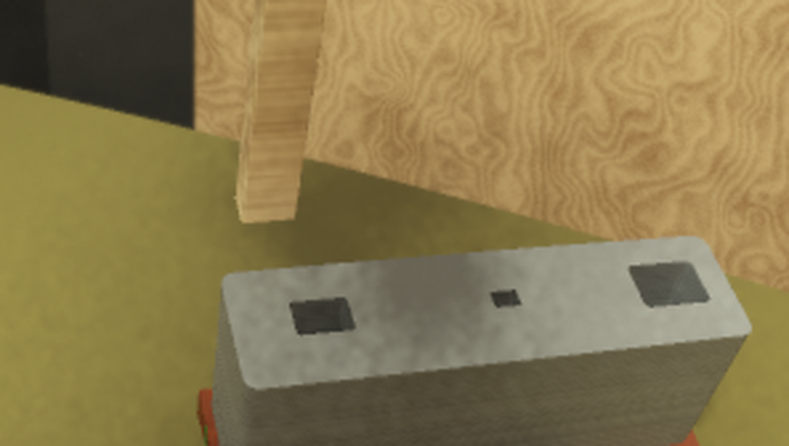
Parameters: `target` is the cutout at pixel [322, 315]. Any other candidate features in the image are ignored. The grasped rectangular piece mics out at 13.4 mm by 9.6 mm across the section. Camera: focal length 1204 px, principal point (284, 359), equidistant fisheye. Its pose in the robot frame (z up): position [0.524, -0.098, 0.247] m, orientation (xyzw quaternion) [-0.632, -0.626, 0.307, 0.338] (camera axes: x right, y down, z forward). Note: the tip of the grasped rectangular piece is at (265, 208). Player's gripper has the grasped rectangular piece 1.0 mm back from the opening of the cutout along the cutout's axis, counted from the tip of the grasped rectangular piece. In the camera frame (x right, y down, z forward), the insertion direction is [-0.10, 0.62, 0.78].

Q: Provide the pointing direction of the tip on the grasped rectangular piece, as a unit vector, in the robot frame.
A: [-0.28, -0.05, -0.96]
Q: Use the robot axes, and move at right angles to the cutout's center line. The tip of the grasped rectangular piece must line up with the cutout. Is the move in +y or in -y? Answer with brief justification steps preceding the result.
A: Move right ≈ 17.2 mm, along [0.11, 0.99, -0.09]
Move away from the camera ≈ -31.2 mm, along [-0.96, 0.13, 0.27]
y: 17.2 × 0.99 + -31.2 × 0.13 = 13.0 mm
=> +y
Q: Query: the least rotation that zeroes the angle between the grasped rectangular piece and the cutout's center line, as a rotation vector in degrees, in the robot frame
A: [0, 0, 0]
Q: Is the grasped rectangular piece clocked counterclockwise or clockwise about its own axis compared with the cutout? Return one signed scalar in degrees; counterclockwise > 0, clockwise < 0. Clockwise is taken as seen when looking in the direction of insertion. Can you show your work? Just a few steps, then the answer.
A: Across its tip, its midline runs from (239, 210) to (290, 206)
Matched to the cutout, that would run from (239, 210) to (290, 206)
So it's rolled about 0°
=> 0
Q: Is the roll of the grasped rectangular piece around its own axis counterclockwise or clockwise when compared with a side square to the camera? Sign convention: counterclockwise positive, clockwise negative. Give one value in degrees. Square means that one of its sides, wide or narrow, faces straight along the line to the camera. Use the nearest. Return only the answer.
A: +16
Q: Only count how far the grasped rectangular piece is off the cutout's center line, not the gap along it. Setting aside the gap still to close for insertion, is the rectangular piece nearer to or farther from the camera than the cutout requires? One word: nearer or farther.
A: farther
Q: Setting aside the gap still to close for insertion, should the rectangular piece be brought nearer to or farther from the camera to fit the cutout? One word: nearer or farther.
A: nearer
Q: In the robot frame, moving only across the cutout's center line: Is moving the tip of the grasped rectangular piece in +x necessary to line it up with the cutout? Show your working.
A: Move right ≈ 17.2 mm, along [0.11, 0.99, -0.09]
Move away from the camera ≈ -31.2 mm, along [-0.96, 0.13, 0.27]
x: 17.2 × 0.11 + -31.2 × -0.96 = 31.8 mm
=> Yes
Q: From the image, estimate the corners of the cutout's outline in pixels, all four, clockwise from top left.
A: (288, 302), (346, 296), (356, 329), (297, 335)
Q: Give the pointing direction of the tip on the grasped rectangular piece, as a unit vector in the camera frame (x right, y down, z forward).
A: [-0.10, 0.62, 0.78]
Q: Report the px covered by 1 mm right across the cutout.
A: 4.3
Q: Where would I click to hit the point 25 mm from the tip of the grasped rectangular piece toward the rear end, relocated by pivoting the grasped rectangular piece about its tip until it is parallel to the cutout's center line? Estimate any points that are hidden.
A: (274, 132)
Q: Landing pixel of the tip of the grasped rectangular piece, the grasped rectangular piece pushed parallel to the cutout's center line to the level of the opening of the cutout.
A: (264, 211)
